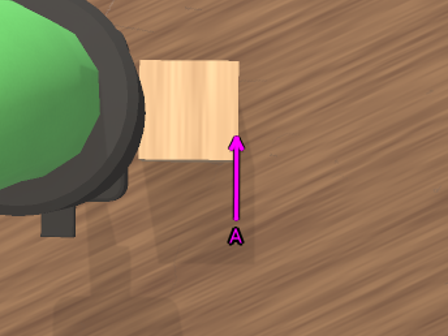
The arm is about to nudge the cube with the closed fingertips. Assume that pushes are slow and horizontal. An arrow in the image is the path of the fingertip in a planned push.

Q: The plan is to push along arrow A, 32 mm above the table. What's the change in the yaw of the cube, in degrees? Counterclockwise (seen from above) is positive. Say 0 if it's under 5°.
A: 22
